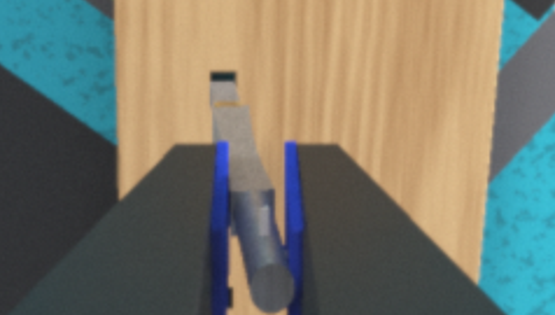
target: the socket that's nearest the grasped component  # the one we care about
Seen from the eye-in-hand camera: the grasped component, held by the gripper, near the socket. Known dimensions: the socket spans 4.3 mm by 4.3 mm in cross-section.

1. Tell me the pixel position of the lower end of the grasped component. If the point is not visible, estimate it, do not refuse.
(222, 92)
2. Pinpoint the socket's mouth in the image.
(223, 83)
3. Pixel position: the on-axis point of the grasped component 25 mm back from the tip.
(238, 157)
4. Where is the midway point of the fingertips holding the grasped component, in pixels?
(256, 200)
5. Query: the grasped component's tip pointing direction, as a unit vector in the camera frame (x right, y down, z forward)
[-0.11, -0.30, 0.95]
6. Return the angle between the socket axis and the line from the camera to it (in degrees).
21
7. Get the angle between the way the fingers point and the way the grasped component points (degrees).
7
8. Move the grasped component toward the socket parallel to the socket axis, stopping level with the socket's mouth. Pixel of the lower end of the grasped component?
(224, 66)
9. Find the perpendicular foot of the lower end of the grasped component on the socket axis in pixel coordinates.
(221, 109)
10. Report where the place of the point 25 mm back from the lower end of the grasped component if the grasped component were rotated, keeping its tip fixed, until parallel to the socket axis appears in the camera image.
(216, 158)
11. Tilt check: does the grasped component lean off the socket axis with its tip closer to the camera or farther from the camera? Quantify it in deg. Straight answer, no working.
1 deg farther
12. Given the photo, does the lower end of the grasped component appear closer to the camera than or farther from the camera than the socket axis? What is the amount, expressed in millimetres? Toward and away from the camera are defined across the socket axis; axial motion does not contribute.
3.0 mm closer
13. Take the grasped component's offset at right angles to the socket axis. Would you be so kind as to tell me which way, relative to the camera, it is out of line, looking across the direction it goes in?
Toward the camera
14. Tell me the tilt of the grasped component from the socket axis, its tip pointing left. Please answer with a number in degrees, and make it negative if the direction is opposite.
7
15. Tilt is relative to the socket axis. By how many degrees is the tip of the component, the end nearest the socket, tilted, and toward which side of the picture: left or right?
7° to the left
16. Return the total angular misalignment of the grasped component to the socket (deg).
7
